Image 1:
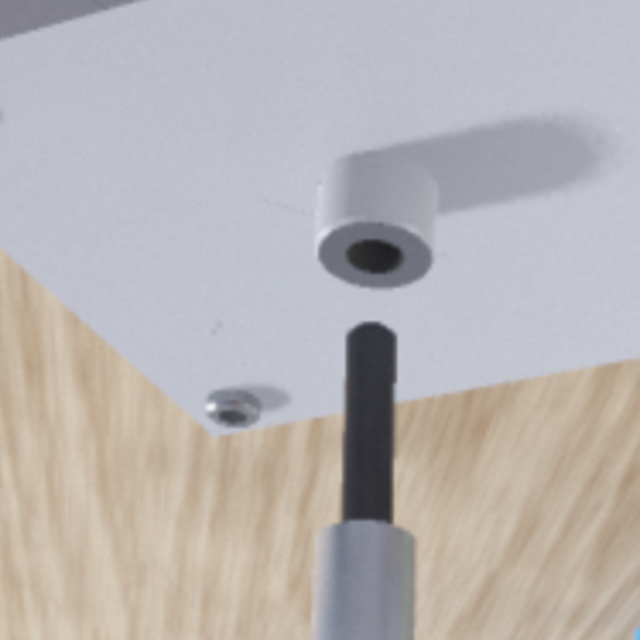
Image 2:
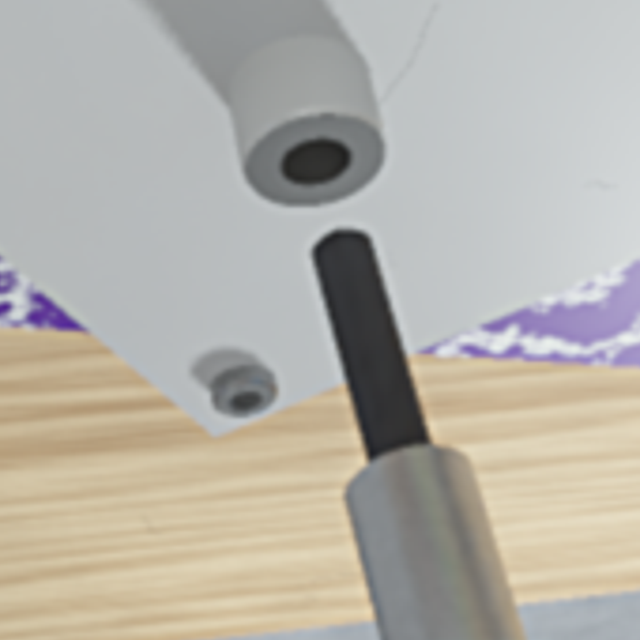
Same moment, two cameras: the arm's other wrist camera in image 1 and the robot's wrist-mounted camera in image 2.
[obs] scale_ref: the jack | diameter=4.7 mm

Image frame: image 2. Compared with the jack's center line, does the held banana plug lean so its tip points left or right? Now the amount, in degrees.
2 degrees left

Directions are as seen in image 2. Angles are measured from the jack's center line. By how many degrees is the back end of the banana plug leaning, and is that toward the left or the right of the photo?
2°, toward the right.
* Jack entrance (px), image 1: (375, 256)
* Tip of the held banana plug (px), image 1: (371, 330)
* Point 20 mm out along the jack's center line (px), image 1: (363, 479)
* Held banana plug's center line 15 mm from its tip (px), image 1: (367, 504)
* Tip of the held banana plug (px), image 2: (339, 241)
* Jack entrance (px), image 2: (315, 161)
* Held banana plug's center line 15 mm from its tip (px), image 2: (396, 439)
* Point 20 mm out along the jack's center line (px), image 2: (375, 421)
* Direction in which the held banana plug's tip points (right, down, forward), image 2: [-0.27, -0.79, 0.56]
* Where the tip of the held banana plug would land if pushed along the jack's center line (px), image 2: (321, 160)
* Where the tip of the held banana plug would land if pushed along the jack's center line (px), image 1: (375, 258)
